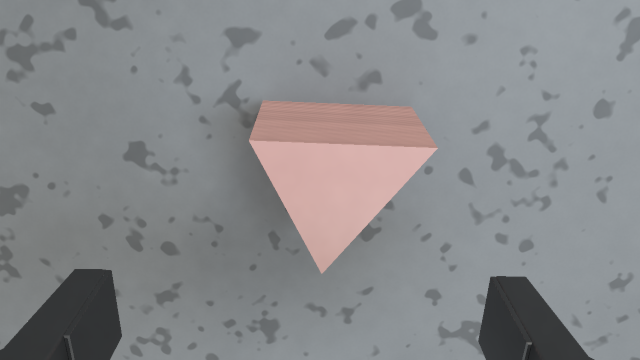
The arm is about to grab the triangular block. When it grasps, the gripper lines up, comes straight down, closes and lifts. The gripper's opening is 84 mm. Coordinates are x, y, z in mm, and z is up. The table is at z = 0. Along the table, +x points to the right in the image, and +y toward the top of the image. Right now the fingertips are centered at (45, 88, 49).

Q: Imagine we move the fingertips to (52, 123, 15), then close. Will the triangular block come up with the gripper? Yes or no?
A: Yes
